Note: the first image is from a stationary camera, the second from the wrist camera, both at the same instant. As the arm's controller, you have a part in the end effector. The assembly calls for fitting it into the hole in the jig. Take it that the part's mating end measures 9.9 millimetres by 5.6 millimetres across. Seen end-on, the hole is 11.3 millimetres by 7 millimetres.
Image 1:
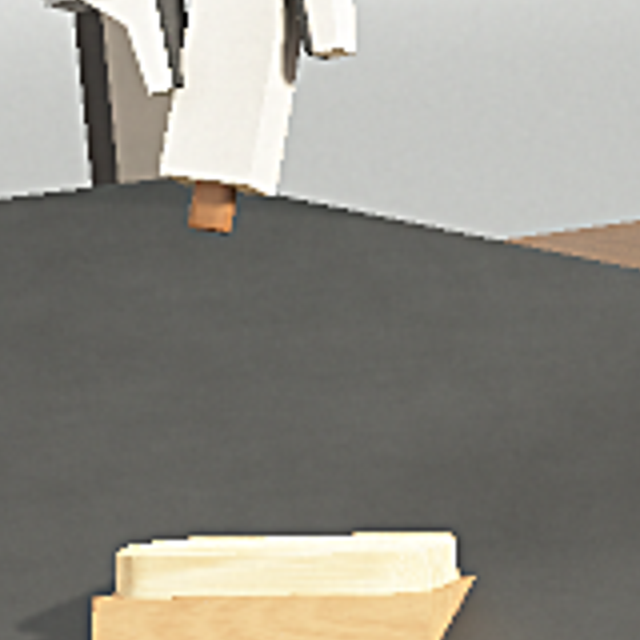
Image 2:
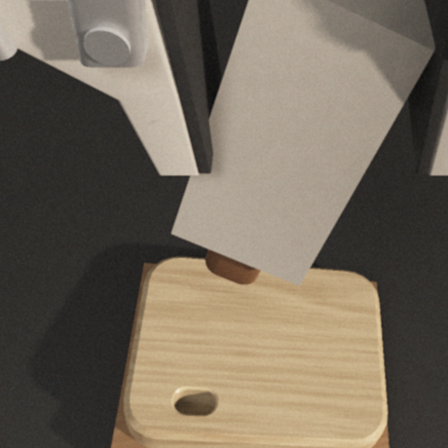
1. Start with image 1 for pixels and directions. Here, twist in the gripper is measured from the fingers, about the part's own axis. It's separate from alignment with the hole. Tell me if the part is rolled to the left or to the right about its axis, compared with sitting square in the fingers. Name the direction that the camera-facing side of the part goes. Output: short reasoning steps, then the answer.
Across its tip, its midline runs from (190,227) to (227,232)
Square in the fingers, that would run from (188,226) to (228,233)
So it's rolled about 12° to the left
=> left
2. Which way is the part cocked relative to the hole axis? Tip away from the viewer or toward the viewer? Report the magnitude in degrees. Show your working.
If it were straight, the part would be seen about 95° from end-on
It's seen about 97° from end-on
Its rear end leans 97 - 95 = 2° away from the viewer, so its tip points toward the viewer
=> 2° toward
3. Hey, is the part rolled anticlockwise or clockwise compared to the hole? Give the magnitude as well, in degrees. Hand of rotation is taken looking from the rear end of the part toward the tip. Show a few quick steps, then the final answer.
Across its tip, its midline runs from (190,227) to (227,232)
Matched to the hole, that would run from (188,226) to (228,233)
So it's rolled about 14° clockwise
=> 14° clockwise
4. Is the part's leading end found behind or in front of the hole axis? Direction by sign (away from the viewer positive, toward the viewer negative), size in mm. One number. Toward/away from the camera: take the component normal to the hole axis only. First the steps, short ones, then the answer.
Image 1: tip at (208,229), hole at (196,546)
Image 2: tip at (231,268), hole at (195,401)
Let g be the gap along the axis, d the offset away from image 1's camera, and s the offset to the right in image 1
s ≈ 5.2 mm
In image 1 it looks 68.0 mm out along the axis: 1.0 g + 0.04 d = 68.0
In image 2 it looks 22.9 mm out along the axis: 0.37 g + 0.91 d + 0.17 s = 22.9
Solving: g = 68.1 mm, d = -3.5 mm
=> -3.5
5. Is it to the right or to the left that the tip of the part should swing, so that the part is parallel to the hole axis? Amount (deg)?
13° right
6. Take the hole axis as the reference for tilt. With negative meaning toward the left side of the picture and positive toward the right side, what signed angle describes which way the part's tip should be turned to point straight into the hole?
+13°
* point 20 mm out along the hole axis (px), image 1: (192,455)
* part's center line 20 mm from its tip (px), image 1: (225,136)
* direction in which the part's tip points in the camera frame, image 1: [-0.19, 0.97, 0.15]
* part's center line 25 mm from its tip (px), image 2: (274,171)
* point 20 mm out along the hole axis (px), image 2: (195,369)
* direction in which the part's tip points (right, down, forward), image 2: [-0.36, 0.62, 0.70]
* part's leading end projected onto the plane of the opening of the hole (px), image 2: (216,408)
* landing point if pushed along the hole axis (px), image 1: (219,545)
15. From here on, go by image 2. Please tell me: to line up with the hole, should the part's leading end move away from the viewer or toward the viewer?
away
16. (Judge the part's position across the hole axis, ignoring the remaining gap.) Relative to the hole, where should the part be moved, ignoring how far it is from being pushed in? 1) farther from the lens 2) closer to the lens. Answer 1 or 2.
1
